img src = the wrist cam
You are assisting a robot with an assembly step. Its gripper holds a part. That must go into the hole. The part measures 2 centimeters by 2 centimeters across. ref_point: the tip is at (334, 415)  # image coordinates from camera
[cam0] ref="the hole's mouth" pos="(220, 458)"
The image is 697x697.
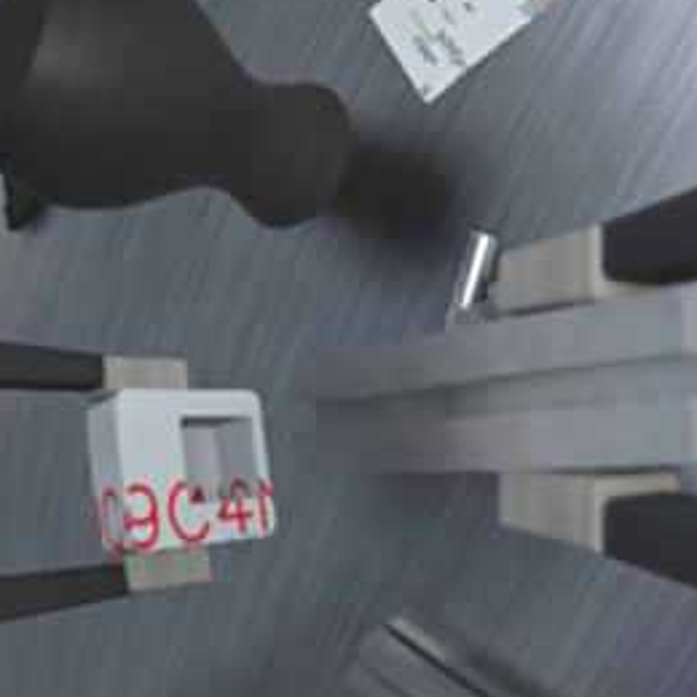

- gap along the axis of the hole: 5.48 cm
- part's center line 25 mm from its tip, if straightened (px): (424, 390)

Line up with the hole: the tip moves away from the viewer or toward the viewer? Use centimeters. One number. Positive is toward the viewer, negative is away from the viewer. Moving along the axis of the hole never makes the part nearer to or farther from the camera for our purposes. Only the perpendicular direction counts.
-0.54

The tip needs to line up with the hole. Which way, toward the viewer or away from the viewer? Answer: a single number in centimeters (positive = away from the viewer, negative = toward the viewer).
+0.54
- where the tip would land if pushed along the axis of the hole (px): (200, 454)

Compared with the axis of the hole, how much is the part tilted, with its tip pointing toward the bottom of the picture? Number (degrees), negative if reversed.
-6

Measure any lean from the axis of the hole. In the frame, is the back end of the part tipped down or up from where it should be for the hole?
down

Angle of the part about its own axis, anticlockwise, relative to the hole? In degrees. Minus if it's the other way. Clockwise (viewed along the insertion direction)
0

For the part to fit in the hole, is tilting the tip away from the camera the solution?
No

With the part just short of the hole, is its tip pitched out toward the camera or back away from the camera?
Back away from the camera
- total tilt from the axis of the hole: 7°
